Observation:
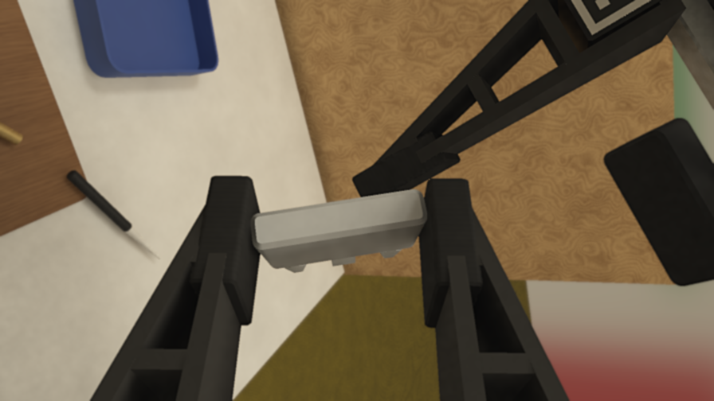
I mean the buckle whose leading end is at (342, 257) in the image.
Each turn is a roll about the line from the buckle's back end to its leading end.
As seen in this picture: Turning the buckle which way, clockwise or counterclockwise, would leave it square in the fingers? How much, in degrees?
10° clockwise
